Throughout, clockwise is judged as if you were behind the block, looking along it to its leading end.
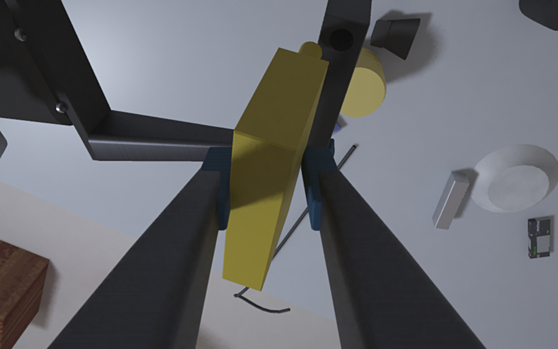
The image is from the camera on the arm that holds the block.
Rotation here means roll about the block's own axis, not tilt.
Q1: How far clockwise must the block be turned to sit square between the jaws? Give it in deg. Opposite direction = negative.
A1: -7
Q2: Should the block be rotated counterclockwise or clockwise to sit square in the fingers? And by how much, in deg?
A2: counterclockwise, 7°
